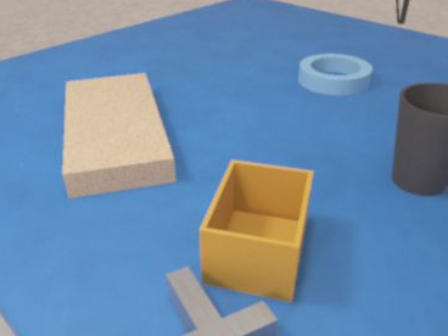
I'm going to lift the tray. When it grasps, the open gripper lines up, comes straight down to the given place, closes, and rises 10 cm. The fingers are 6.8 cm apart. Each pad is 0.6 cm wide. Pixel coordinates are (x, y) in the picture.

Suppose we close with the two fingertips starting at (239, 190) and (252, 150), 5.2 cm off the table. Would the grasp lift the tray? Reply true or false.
true
